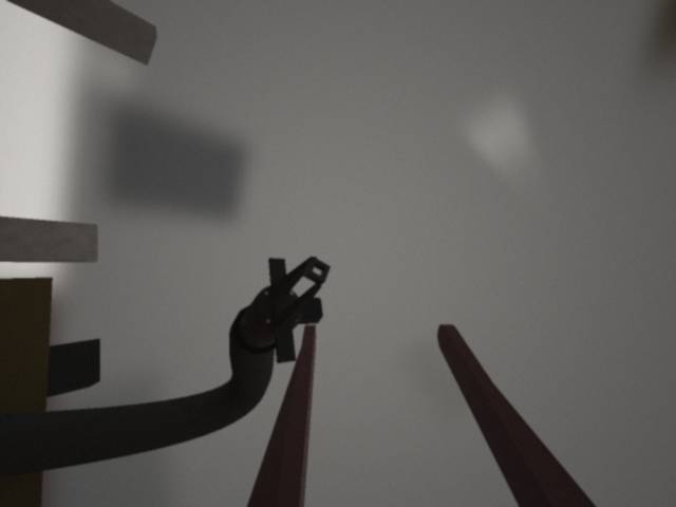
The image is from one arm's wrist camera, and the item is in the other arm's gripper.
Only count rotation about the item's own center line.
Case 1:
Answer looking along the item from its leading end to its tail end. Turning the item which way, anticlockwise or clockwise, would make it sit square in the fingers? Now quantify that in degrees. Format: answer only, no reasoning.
29° anticlockwise
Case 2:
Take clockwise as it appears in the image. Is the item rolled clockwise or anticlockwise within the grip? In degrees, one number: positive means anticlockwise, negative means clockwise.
-29
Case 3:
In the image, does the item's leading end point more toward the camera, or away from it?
toward
